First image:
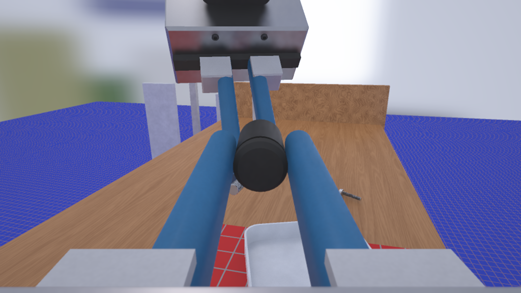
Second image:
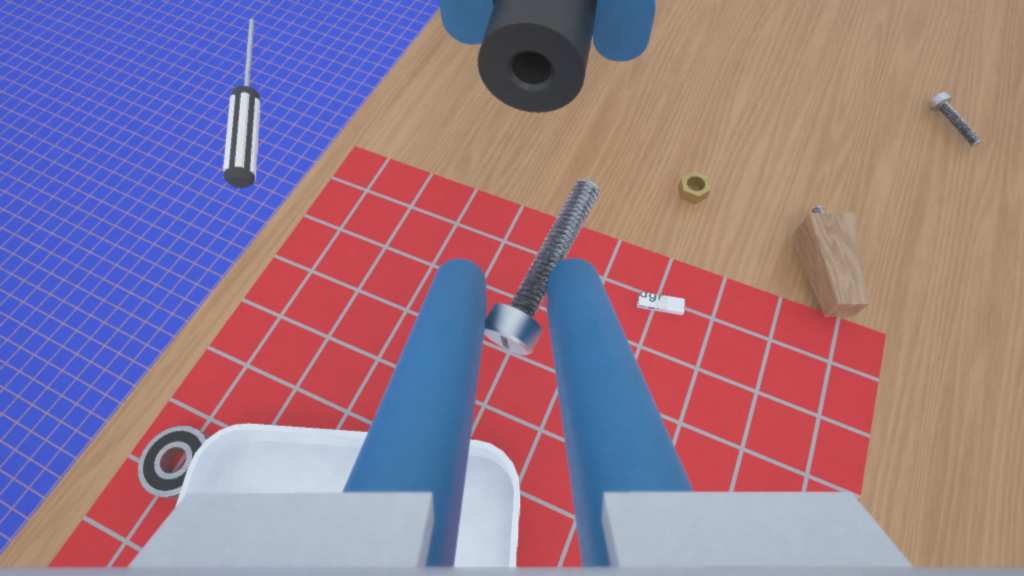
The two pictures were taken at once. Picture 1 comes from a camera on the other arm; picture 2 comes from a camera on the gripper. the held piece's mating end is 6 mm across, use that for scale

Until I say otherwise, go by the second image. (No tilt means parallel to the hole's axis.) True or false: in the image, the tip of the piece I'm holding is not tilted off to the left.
True
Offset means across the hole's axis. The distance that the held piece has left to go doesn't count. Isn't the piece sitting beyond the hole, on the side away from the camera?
Yes
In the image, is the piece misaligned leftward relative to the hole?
No
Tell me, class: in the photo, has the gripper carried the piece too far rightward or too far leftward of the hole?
It has carried it too far rightward.
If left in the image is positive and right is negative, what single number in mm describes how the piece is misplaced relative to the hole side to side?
-16 mm
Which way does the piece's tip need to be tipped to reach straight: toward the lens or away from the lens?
Away from the lens, by 9°.
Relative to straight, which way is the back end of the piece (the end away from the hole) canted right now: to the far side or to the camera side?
Far side
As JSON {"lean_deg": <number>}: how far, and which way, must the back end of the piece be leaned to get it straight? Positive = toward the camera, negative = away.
{"lean_deg": 9}
